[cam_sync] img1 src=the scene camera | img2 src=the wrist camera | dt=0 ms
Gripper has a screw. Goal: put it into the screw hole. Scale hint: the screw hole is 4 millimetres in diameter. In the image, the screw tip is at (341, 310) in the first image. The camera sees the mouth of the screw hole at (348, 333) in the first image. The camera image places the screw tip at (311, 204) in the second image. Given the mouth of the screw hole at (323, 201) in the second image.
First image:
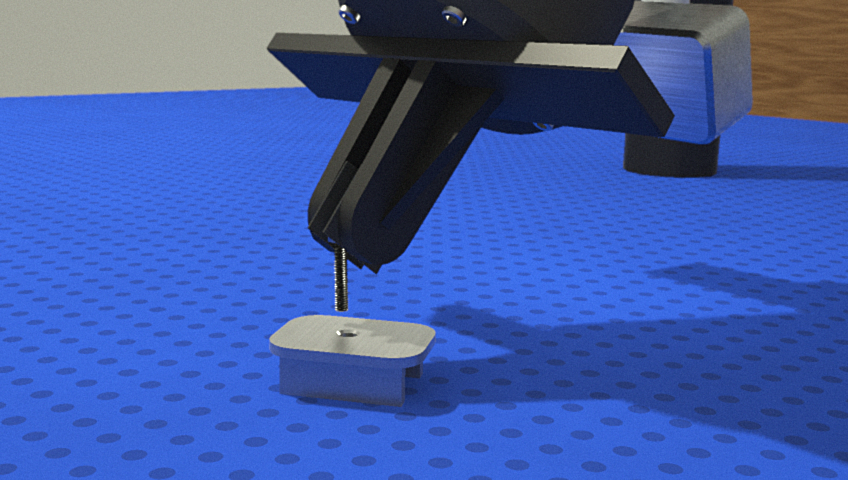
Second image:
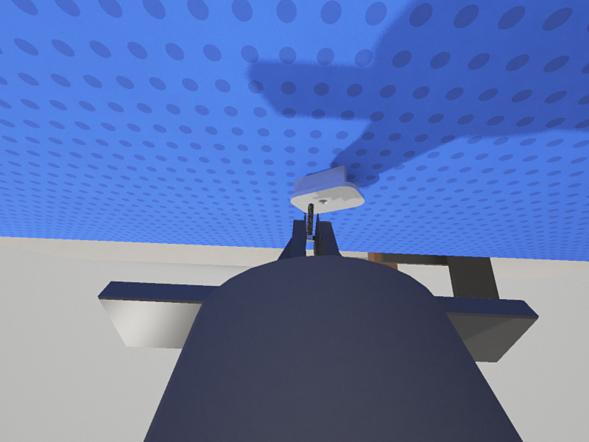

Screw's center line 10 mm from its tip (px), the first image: (341, 265)
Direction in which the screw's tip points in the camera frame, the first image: [0.00, 0.98, 0.21]
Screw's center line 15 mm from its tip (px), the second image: (309, 235)
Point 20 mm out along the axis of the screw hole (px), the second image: (323, 241)
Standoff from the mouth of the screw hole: 3 mm
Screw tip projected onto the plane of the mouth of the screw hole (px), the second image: (311, 198)
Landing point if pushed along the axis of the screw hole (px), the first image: (341, 323)

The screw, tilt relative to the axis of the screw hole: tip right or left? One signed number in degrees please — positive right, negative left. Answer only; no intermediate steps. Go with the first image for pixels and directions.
1.3

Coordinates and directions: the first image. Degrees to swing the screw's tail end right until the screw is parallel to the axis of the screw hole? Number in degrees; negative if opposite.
1.3

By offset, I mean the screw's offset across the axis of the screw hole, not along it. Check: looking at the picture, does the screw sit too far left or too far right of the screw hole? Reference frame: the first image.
Too far left

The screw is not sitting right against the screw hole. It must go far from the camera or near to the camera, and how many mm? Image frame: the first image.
Near to the camera, by 7 mm.

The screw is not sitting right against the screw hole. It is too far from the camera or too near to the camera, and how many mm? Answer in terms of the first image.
Too far from the camera, by 7 mm.
